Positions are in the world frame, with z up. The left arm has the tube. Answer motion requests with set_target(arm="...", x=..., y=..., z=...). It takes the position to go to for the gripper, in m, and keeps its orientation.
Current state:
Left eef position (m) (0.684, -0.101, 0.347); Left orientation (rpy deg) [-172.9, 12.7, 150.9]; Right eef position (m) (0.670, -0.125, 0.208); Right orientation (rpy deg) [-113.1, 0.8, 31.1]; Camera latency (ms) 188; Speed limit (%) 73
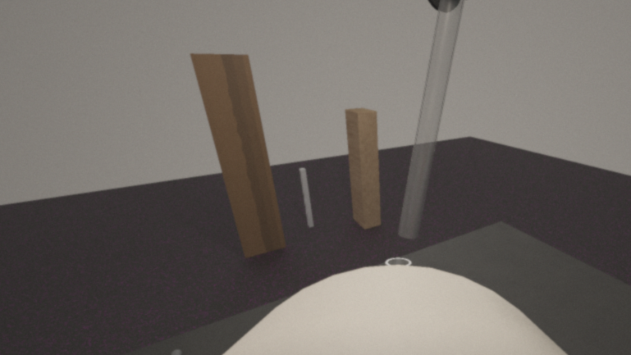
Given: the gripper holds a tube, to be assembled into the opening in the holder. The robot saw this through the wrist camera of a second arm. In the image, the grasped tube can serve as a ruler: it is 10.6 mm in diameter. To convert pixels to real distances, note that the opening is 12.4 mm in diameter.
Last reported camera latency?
188 ms
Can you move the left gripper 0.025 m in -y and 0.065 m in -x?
set_target(arm="left", x=0.619, y=-0.126, z=0.347)
